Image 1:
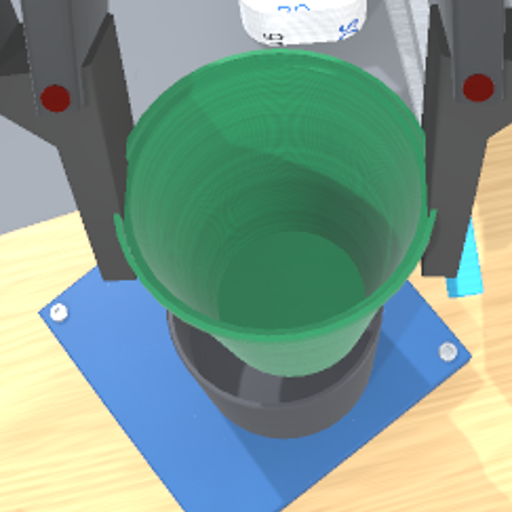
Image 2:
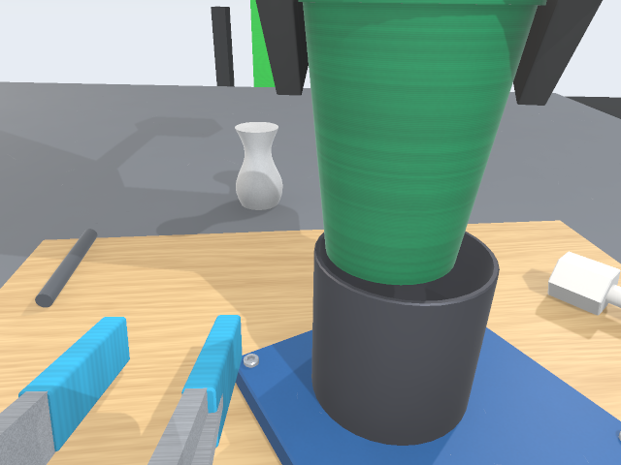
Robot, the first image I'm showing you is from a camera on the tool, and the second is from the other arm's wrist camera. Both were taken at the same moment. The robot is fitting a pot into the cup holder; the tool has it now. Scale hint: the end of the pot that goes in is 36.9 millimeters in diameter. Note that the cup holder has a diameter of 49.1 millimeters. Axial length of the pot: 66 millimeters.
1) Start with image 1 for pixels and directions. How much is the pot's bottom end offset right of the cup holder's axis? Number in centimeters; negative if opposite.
0.4
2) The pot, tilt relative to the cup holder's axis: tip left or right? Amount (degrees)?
0.1° left
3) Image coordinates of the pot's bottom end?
[291, 300]
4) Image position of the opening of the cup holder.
[273, 301]
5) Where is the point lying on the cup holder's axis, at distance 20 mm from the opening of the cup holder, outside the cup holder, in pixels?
[267, 274]
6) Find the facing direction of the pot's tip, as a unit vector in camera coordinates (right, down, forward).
[0.03, 0.14, 0.99]
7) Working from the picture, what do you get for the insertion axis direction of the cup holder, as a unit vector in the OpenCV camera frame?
[0.03, 0.14, 0.99]
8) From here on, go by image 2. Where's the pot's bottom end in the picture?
[389, 249]
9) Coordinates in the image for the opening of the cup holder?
[404, 251]
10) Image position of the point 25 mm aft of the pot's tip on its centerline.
[398, 167]
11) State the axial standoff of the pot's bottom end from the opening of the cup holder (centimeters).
0.0
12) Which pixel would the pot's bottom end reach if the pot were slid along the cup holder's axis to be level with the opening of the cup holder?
[389, 250]
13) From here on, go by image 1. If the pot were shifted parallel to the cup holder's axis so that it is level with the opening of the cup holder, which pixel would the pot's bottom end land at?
[291, 300]
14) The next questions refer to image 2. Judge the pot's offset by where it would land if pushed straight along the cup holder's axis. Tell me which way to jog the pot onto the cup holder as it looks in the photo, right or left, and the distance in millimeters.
Right, 4 millimeters
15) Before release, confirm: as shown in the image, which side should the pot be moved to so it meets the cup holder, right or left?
Right
